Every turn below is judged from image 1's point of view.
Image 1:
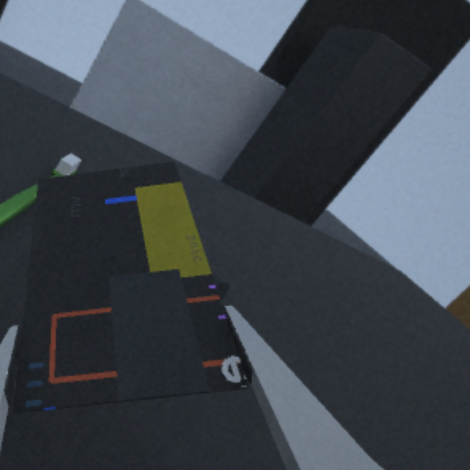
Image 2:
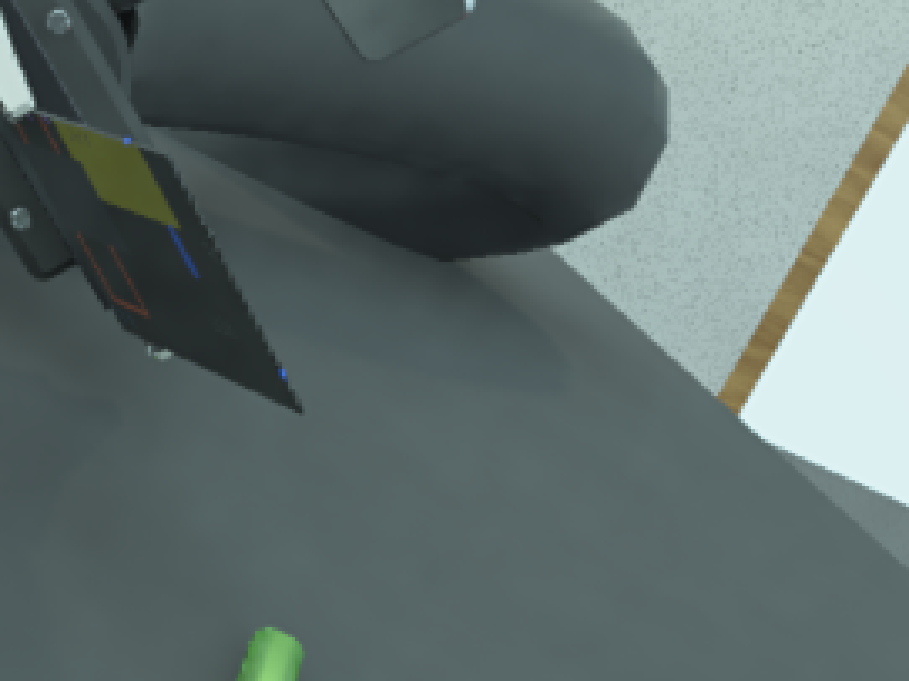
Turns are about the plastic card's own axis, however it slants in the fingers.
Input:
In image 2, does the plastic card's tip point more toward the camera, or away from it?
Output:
toward

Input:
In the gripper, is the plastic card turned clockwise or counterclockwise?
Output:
counterclockwise
